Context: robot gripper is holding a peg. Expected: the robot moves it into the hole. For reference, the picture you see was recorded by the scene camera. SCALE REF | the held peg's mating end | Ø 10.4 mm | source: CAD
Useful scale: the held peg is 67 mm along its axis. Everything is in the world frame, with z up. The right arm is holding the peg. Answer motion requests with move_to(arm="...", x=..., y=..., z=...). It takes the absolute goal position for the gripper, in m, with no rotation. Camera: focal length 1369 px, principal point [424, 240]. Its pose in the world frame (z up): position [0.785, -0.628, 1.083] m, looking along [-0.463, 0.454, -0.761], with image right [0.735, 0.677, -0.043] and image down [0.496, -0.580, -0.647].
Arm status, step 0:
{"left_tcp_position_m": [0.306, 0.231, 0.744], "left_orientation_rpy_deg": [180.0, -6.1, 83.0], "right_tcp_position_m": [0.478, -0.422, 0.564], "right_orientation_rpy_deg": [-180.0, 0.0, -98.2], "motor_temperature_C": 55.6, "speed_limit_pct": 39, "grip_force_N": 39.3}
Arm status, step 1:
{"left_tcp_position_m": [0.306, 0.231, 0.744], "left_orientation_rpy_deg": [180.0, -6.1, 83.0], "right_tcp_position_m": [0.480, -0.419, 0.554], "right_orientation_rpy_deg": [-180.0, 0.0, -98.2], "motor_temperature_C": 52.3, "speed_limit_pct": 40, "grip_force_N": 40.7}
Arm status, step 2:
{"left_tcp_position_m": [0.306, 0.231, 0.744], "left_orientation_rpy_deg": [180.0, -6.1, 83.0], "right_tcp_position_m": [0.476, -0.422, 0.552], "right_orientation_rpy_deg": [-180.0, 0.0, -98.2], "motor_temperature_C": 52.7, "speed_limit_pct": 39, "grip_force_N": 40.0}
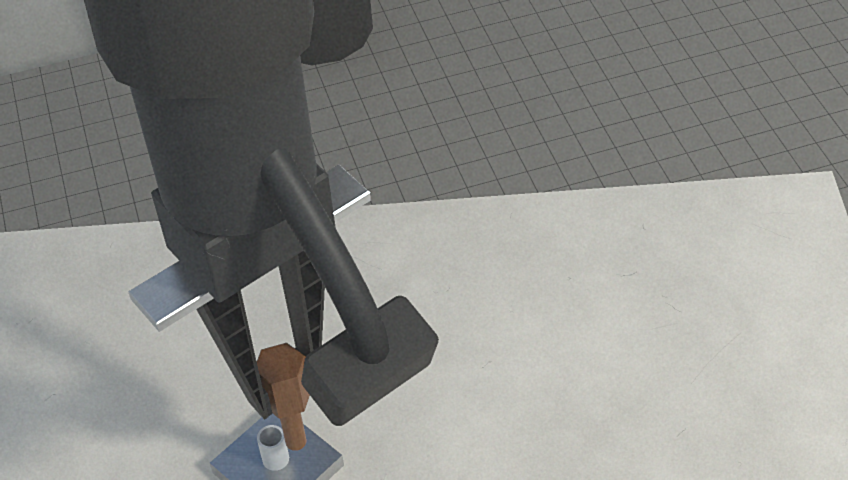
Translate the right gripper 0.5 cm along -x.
move_to(arm="right", x=0.471, y=-0.422, z=0.552)
